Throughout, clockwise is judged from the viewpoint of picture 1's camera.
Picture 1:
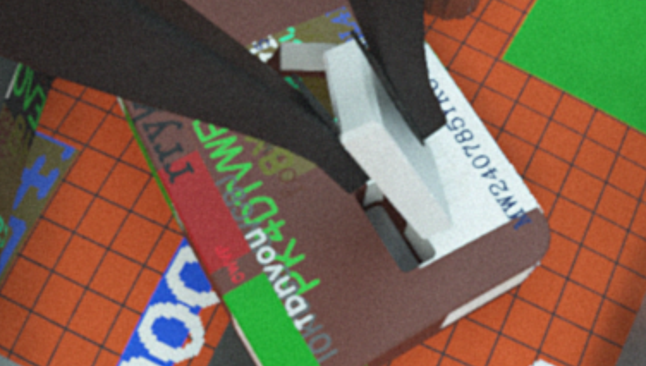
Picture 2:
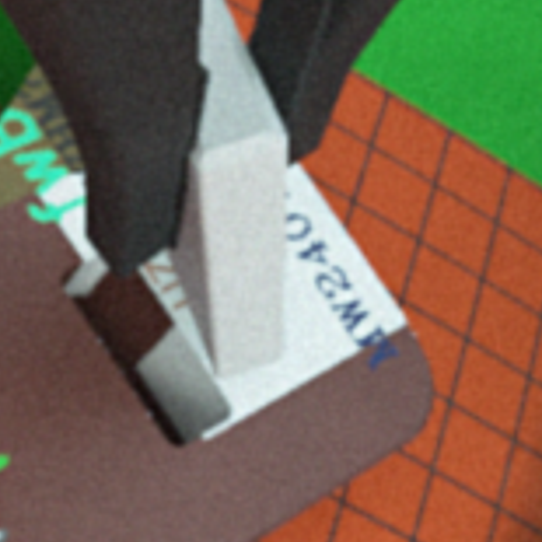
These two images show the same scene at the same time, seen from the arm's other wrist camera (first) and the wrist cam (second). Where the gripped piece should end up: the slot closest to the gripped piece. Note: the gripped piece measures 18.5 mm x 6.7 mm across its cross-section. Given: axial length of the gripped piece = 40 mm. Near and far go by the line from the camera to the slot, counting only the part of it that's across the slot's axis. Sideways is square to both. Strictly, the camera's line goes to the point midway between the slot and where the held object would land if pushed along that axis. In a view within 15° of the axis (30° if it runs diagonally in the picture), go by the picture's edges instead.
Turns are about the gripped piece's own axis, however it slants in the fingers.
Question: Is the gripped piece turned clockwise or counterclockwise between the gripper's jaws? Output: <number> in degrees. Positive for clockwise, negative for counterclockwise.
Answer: +17
